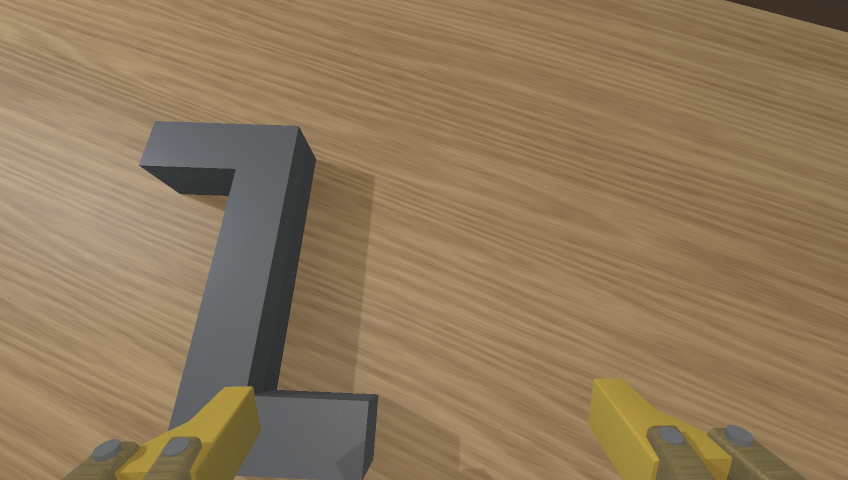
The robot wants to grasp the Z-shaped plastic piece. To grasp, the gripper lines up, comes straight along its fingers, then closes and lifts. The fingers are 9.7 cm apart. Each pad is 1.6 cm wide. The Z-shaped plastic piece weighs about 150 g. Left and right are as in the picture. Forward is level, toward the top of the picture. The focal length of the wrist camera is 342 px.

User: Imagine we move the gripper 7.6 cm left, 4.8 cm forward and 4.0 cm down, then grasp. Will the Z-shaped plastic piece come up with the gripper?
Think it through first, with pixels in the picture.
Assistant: Open fingertips: [144, 279] and [361, 275]
Their height above the table: 1.4 cm
Way in: clear.
The fingers overlap it by 2.3 cm from their tips.
Width at the pads: 2.5 cm
Once gripped, the pads press on it head-on.
Weight: about 150 g
Center of mass: [256, 277]
The pads can hold that.
Answer: Yes

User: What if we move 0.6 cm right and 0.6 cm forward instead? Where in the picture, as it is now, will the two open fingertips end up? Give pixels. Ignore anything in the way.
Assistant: [280, 388] and [607, 381]

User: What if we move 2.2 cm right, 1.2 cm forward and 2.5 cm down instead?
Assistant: [353, 366] and [615, 360]
